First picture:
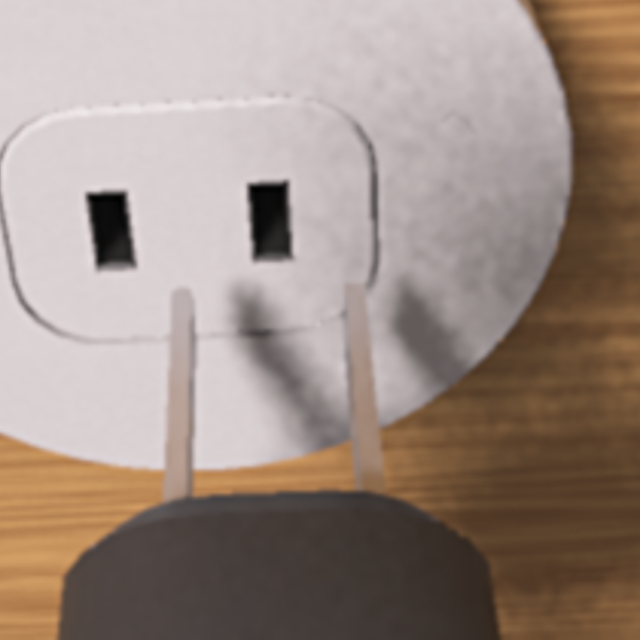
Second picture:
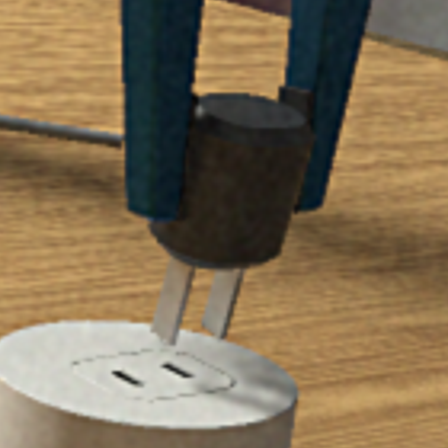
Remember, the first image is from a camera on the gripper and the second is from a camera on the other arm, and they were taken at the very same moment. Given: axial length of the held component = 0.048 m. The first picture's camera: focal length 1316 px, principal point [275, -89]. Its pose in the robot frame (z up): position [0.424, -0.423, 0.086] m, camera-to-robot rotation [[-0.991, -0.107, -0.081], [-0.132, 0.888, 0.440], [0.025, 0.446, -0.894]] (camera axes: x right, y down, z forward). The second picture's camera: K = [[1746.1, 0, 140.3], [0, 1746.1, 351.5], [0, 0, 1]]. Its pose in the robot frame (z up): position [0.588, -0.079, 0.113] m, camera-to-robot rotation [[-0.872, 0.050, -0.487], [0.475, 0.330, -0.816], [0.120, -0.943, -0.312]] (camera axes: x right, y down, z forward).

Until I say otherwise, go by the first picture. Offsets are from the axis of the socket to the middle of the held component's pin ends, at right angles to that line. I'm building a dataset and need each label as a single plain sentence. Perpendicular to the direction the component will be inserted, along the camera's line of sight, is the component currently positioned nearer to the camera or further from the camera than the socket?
It is positioned further from the camera.
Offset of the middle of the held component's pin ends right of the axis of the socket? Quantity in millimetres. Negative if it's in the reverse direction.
+6.1
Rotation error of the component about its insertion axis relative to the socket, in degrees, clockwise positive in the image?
+2
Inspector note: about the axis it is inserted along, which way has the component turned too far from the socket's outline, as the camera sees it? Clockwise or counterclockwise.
clockwise
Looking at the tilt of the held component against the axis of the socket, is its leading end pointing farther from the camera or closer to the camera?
closer
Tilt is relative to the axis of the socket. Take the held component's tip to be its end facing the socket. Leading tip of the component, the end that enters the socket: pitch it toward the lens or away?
Away
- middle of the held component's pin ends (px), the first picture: [268, 308]
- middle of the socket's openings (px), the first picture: [190, 227]
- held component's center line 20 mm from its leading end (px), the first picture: [276, 576]
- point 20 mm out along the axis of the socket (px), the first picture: [181, 426]
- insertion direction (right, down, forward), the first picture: [-0.02, -0.45, 0.89]
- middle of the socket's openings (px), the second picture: [154, 374]
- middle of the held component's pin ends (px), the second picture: [187, 336]
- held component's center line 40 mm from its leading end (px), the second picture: [240, 147]
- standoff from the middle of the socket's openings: 7.8 mm
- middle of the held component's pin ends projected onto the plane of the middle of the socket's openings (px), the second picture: [182, 373]
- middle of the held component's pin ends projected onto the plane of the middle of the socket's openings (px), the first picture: [266, 239]
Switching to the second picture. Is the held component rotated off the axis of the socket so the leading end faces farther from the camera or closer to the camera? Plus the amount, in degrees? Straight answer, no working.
farther, 8°
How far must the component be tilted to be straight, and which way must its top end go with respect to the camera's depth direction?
8 degrees, top end away from the camera
